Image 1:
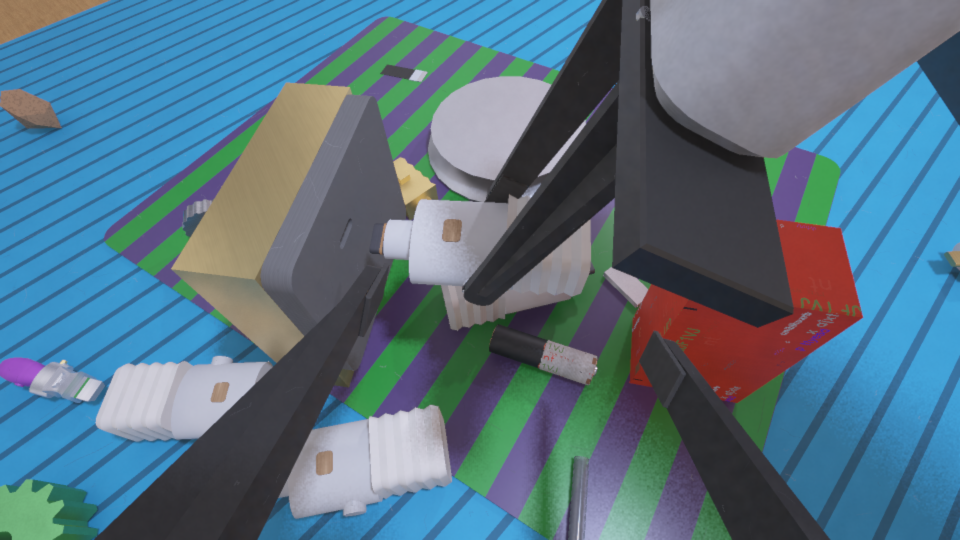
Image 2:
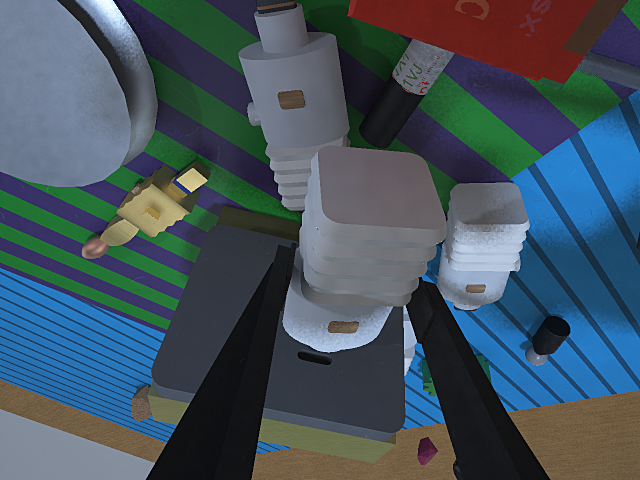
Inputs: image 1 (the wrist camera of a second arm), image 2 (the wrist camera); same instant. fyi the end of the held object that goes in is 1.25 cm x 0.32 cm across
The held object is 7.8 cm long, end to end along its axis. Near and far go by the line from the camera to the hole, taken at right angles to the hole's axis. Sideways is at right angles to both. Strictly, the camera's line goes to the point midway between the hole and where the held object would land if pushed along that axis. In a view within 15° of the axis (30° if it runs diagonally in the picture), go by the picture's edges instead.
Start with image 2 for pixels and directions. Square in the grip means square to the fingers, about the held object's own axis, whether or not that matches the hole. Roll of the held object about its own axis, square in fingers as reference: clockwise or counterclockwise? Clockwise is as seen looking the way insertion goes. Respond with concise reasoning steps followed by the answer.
Across its tip, its midline runs from [308, 346] to [340, 346]
Square in the fingers, that would run from [308, 343] to [340, 349]
So it's rolled about 10° counterclockwise
So: Counterclockwise

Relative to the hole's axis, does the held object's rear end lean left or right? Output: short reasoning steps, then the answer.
Tip at [324, 346]
50 mm back along its center line: [352, 262]
If it were straight, that would be at [364, 264]
The difference has a component of 11.4 px left
At about 3.65 px/mm, that's 11.4 / 3.65 = 3.1 mm
Its rear end leans asin(3.1 / 50) = 4° that way, so its tip points right
So: Left

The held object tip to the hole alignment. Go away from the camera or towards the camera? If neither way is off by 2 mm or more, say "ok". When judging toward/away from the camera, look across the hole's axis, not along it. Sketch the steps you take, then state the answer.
Image 2: tip at [324, 346], hole at [314, 357]
Image 1: tip at [372, 238], hole at [346, 233]
Let g be the gap along the axis, d the offset away from image 2's camera, and s the offset to the right in image 2
s ≈ 1.6 mm
In image 2 it looks 4.9 mm out along the axis: 0.47 g + 0.88 d - 0.01 s = 4.9
In image 1 it looks 9.7 mm out along the axis: 0.92 g + 0.25 d - 0.31 s = 9.7
Solving: g = 11.2 mm, d = -0.4 mm
So: ok

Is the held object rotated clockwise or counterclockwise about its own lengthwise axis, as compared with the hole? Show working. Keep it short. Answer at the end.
Across its tip, its midline runs from [308, 346] to [340, 346]
Matched to the hole, that would run from [308, 343] to [340, 349]
So it's rolled about 10° counterclockwise
So: Counterclockwise
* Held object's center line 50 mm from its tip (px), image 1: [506, 245]
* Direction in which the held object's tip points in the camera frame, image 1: [-1.00, -0.06, 0.08]
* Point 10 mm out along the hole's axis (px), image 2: [320, 345]
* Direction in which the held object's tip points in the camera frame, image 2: [-0.15, 0.65, 0.74]
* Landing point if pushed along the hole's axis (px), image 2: [318, 359]
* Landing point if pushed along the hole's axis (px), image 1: [344, 235]

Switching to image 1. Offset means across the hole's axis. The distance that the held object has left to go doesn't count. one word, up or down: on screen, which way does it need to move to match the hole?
up

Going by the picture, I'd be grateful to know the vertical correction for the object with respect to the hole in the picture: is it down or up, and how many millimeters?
Up, 0.7 mm
